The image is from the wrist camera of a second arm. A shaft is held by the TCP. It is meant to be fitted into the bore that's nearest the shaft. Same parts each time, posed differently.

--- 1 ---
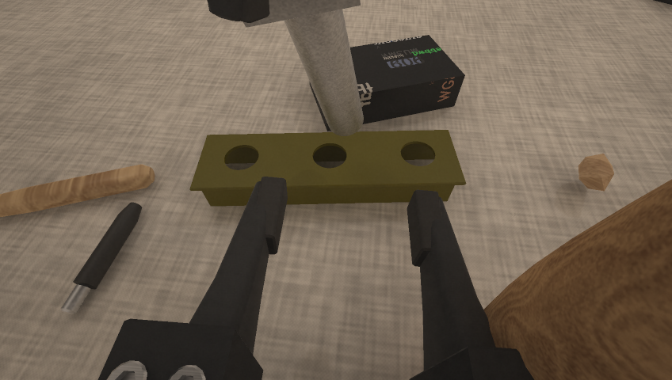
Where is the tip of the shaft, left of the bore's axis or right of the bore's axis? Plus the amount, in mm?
right, 7.3 mm
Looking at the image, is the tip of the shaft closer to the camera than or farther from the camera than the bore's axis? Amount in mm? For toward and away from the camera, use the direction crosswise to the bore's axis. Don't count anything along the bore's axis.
closer, 2.3 mm
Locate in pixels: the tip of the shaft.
x=345, y=119
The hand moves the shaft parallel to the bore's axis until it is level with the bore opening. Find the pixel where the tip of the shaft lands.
x=344, y=158
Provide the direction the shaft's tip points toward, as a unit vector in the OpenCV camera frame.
[0.18, 0.29, 0.94]

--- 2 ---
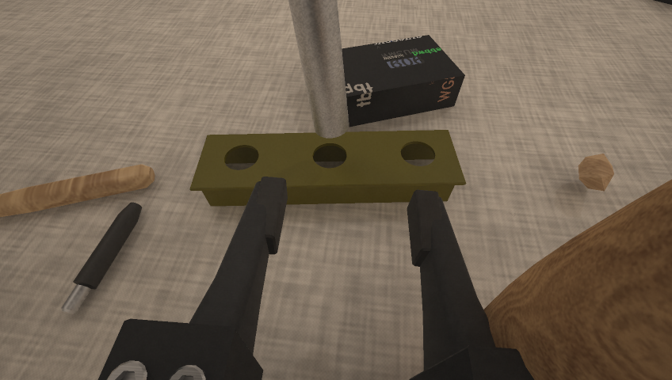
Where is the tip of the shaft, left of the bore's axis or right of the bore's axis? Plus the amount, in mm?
right, 1.4 mm
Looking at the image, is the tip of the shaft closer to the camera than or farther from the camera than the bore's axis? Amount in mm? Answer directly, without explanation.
closer, 0.9 mm
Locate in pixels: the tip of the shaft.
x=331, y=126
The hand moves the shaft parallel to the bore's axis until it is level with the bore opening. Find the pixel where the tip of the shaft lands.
x=332, y=156
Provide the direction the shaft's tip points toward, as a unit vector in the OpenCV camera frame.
[0.11, 0.64, 0.76]

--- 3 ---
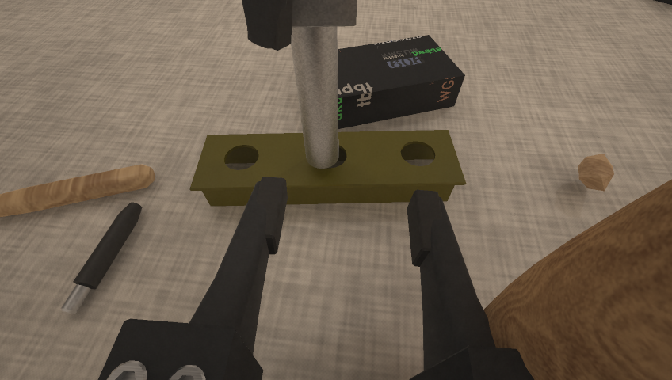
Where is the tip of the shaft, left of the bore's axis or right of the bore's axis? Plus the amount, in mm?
left, 3.5 mm
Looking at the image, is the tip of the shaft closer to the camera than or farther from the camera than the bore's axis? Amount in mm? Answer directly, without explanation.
closer, 4.5 mm
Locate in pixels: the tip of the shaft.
x=322, y=156
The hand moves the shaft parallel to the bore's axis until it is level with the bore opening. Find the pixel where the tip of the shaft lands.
x=322, y=162
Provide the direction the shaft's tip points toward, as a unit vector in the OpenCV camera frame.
[0.02, 0.59, 0.81]

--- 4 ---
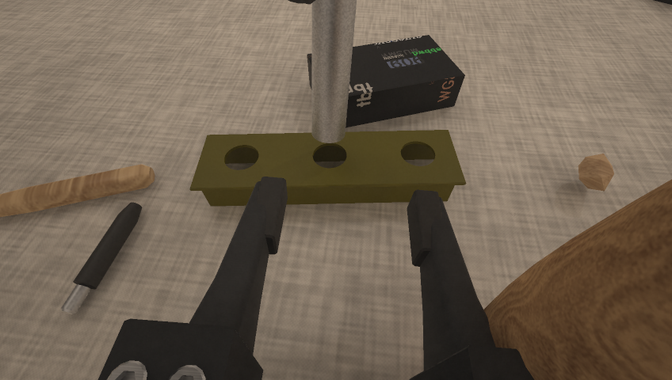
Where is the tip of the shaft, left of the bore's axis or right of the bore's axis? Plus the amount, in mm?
left, 0.2 mm
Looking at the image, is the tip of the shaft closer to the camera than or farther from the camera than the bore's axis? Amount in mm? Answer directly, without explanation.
farther, 1.8 mm
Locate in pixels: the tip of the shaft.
x=328, y=133
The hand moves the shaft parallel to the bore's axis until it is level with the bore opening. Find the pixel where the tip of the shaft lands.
x=329, y=152
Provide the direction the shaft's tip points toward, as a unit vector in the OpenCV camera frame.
[-0.05, 0.71, 0.70]

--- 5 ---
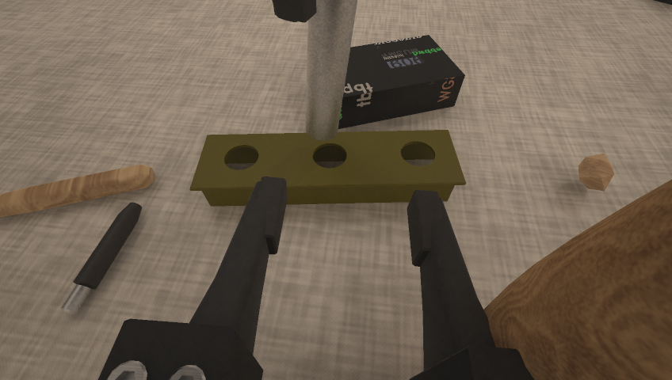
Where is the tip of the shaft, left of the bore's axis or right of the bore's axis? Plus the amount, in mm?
left, 3.2 mm
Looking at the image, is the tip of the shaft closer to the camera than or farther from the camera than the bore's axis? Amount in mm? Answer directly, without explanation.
farther, 5.2 mm
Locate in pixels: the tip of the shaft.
x=321, y=128
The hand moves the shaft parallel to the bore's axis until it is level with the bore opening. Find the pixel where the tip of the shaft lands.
x=322, y=147
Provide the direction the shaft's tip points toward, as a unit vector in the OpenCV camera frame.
[-0.10, 0.54, 0.84]

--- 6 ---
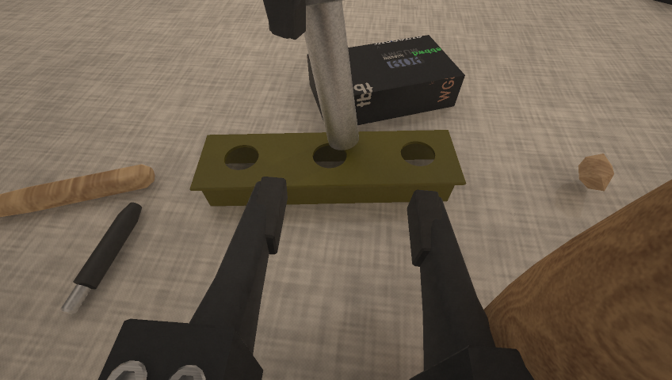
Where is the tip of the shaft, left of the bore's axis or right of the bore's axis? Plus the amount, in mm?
right, 6.8 mm
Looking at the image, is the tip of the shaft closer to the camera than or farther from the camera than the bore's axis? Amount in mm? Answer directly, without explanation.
farther, 7.0 mm
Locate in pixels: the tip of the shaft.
x=343, y=139
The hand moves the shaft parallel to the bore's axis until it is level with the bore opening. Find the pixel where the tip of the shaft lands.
x=343, y=144
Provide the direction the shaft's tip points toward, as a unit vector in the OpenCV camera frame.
[0.15, 0.63, 0.76]

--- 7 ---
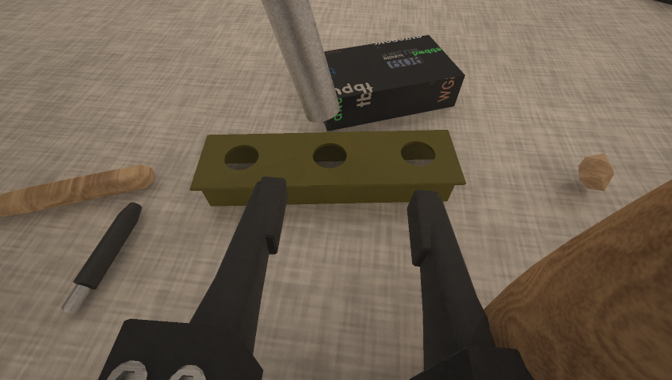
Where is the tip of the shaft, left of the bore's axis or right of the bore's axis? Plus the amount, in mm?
left, 2.1 mm
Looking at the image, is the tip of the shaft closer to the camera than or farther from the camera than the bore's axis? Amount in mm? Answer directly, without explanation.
farther, 3.2 mm
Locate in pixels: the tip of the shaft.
x=322, y=111
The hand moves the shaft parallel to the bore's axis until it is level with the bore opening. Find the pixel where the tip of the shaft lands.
x=325, y=150
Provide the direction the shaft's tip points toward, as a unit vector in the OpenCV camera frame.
[0.26, 0.68, 0.69]

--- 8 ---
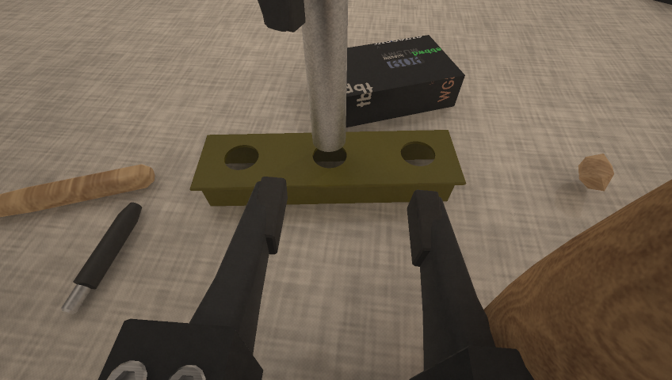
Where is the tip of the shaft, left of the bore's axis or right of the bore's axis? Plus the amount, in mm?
0.0 mm
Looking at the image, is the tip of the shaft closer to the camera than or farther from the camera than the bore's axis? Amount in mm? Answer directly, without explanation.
0.0 mm
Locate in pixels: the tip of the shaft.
x=329, y=139
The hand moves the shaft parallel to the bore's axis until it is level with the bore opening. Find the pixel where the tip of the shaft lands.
x=329, y=155
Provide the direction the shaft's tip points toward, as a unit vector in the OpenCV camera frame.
[0.01, 0.60, 0.80]
